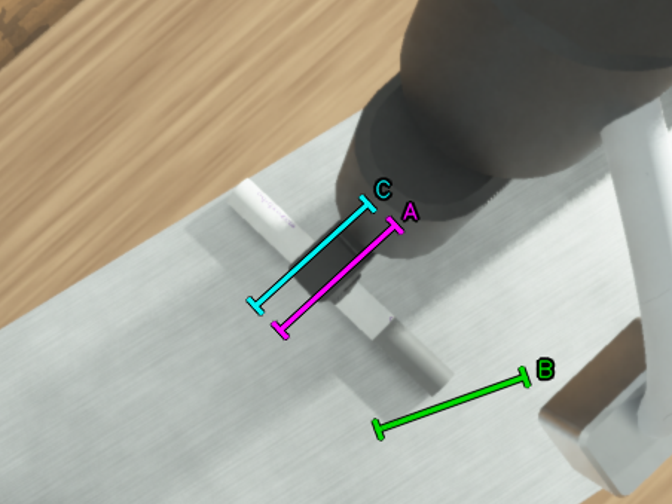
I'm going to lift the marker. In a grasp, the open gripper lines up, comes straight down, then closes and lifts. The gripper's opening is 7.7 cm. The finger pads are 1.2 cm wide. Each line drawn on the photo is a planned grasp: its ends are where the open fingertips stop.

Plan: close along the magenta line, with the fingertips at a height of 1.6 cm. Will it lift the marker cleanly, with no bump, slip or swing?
No.
